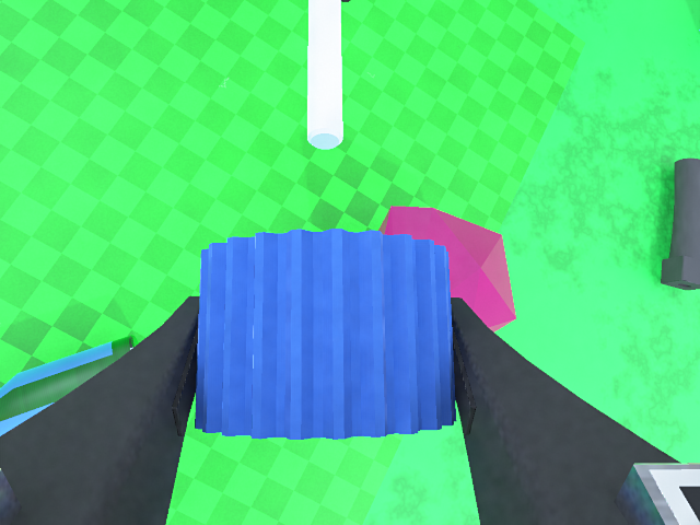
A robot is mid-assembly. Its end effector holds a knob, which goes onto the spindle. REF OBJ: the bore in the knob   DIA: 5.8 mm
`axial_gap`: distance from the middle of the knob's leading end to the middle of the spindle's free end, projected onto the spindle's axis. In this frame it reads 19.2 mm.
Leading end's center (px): (325, 257)
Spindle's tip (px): (325, 141)
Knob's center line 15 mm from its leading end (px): (326, 365)
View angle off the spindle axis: 56.5 deg
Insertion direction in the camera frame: [-0.02, -0.94, 0.35]
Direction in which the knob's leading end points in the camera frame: [-0.01, -0.98, 0.18]
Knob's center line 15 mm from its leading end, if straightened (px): (326, 363)
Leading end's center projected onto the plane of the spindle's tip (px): (325, 141)
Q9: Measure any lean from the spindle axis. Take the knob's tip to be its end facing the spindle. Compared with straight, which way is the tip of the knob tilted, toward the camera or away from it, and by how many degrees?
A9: Toward the camera, 10.5°
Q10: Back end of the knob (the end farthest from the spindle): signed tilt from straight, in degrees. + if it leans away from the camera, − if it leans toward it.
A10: 10.5°
